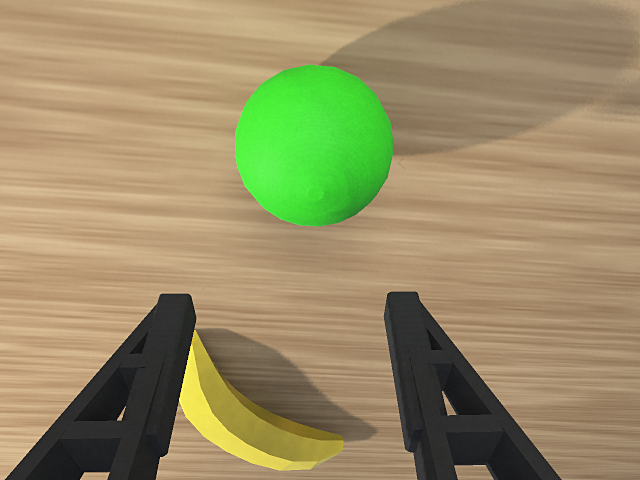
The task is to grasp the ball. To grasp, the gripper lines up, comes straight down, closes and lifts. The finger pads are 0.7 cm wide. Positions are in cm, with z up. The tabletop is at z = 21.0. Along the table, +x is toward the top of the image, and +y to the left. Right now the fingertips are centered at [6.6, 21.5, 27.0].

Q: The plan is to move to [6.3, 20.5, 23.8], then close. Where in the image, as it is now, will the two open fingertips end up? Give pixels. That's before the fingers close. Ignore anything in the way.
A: [250, 229] and [405, 228]

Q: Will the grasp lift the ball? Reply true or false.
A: false

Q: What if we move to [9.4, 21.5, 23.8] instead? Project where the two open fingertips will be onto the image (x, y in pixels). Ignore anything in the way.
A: [197, 136] and [378, 136]

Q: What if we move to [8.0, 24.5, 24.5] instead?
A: [83, 198] and [261, 198]

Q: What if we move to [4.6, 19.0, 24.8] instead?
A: [303, 292] and [453, 291]
